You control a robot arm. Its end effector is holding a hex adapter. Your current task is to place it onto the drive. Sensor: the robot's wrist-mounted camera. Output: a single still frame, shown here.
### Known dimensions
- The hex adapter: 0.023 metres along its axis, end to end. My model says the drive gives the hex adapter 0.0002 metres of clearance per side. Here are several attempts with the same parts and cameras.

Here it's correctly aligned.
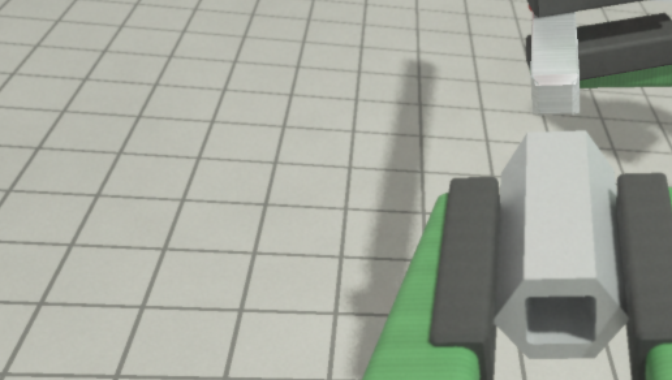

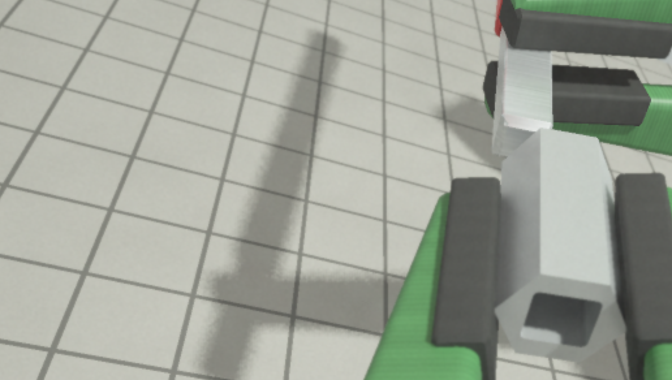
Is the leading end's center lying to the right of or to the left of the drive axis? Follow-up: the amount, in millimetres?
Right, 4.3 mm
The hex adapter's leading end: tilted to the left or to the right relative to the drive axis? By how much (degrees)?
0 deg
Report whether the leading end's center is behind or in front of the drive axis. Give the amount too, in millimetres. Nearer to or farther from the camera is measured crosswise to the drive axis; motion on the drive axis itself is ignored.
Behind, 0.9 mm
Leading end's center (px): (557, 169)
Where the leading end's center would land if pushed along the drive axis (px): (556, 150)

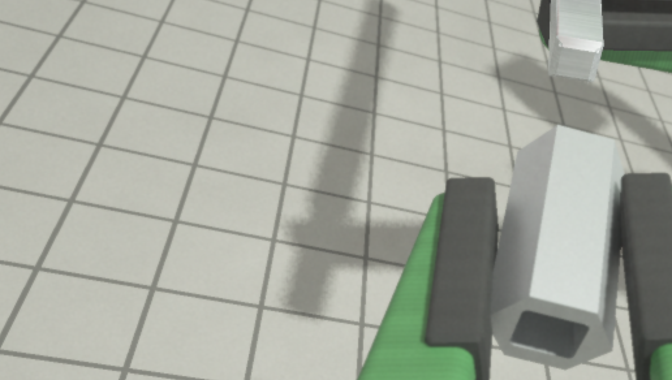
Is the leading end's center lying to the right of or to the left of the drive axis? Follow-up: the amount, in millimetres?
Left, 0.4 mm
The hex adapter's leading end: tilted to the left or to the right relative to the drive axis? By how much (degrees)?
Right, 6 deg
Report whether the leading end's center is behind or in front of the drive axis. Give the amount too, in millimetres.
Behind, 1.9 mm
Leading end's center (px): (572, 163)
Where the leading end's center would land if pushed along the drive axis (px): (572, 76)
